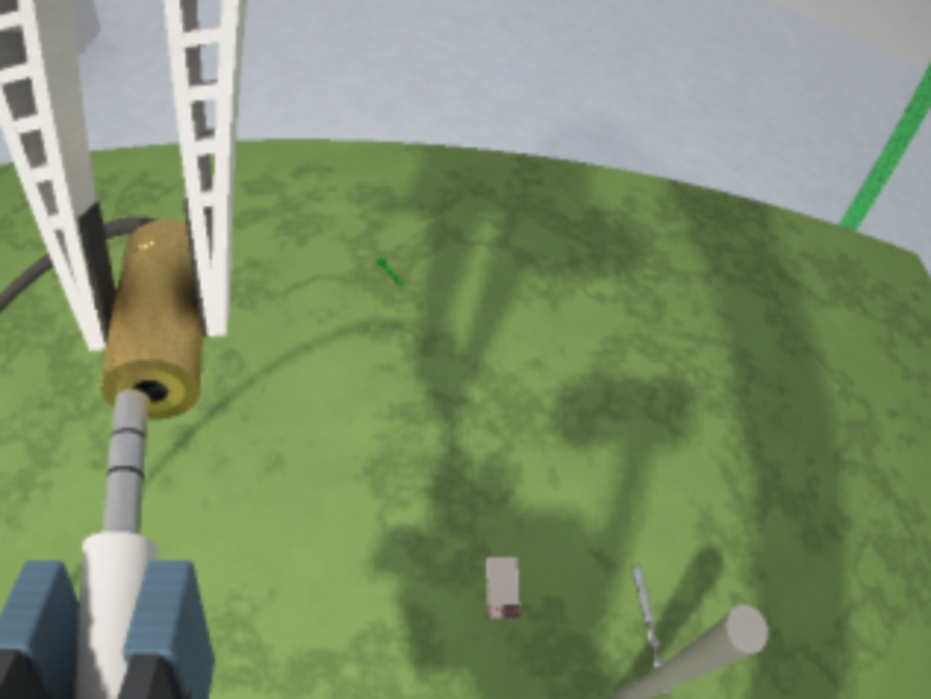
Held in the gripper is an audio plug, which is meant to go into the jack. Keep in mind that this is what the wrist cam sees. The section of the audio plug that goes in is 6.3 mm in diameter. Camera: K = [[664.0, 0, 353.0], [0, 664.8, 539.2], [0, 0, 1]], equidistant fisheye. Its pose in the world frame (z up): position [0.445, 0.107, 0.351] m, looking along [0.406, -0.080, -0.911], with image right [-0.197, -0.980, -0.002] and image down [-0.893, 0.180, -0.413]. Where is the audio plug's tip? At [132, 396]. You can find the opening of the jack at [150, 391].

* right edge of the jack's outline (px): [168, 393]
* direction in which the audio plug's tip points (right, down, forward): [-0.09, -0.91, 0.40]
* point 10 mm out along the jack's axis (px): [146, 436]
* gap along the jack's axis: 1.8 mm
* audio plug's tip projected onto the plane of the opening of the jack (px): [133, 388]
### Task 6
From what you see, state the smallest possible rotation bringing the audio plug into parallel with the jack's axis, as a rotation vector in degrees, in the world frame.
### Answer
[0, 0, 0]
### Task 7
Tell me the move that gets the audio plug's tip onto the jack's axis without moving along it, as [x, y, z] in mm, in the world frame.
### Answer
[-0.3, -2.8, -1.5]
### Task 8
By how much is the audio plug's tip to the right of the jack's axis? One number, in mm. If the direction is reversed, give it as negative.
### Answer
-3.1
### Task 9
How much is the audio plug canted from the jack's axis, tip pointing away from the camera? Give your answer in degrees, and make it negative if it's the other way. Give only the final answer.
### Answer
0
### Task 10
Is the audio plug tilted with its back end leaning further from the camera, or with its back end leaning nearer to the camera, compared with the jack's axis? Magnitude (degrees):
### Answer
0 deg
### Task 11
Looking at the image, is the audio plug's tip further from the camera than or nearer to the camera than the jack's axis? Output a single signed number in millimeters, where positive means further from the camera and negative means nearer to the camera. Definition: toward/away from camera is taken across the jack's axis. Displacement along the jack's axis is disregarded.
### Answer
-0.5
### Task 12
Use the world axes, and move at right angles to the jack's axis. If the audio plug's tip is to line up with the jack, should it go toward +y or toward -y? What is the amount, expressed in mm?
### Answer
2.8 mm -y
